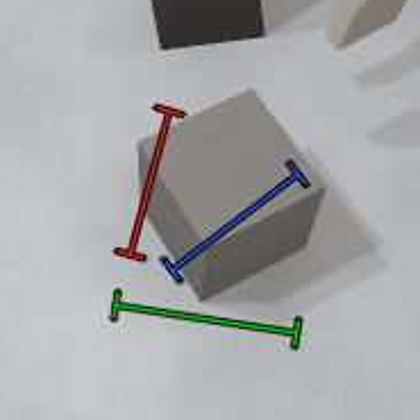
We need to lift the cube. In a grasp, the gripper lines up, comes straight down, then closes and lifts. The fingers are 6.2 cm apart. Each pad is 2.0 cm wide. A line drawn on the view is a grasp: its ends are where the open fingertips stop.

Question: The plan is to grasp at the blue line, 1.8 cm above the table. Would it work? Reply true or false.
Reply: true
